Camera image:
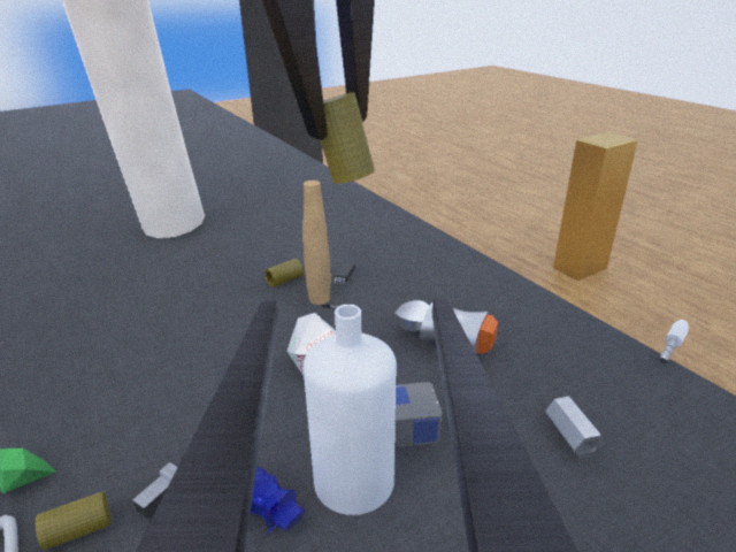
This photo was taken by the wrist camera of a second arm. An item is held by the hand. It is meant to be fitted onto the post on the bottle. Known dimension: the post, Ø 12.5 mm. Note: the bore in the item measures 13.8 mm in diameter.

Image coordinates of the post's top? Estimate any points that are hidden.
(347, 311)
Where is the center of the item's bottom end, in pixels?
(353, 175)
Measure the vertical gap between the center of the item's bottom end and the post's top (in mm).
67.2
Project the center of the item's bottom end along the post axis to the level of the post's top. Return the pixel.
(357, 310)
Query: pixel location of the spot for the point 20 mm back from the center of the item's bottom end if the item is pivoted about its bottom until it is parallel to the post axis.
(352, 127)
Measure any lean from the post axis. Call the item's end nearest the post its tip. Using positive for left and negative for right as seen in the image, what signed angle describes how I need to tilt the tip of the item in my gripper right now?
14°
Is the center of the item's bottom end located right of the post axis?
yes
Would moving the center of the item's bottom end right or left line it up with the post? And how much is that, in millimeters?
4.6 mm left
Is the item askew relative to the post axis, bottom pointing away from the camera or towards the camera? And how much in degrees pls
7 deg towards
